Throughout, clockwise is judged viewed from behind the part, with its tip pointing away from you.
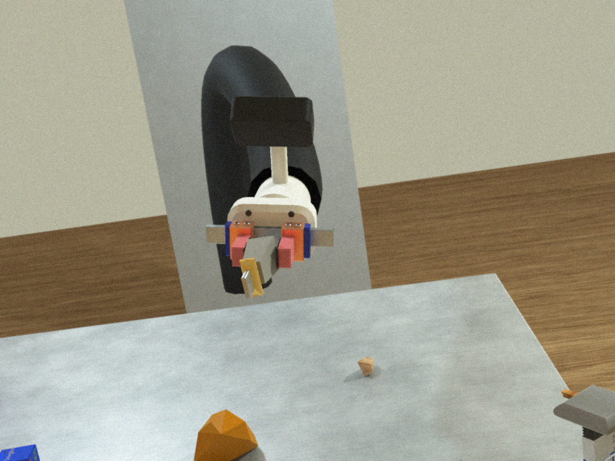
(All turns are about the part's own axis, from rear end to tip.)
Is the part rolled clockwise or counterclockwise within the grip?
clockwise
